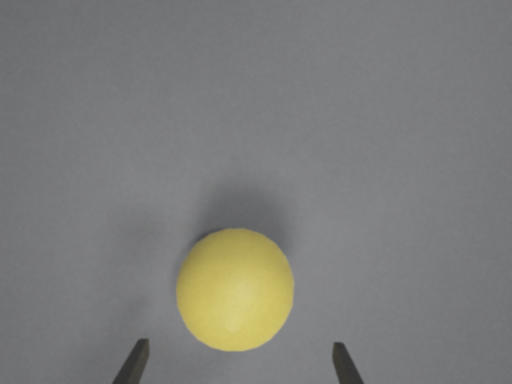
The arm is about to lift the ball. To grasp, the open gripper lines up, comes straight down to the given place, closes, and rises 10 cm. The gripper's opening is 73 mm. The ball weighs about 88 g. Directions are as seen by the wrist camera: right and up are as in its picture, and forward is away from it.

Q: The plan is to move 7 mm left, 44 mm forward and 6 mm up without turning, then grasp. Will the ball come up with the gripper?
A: Yes

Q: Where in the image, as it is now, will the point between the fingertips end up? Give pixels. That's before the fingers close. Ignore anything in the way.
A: [232, 295]

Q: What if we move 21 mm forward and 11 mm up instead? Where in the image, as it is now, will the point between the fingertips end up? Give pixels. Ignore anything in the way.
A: [243, 300]

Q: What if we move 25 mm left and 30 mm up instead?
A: [179, 271]

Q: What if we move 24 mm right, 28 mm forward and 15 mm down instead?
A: [292, 349]

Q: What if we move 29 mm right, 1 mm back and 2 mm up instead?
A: [316, 343]

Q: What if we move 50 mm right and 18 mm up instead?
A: [367, 301]

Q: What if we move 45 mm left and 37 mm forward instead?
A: [157, 311]

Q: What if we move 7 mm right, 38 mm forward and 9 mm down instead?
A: [257, 326]
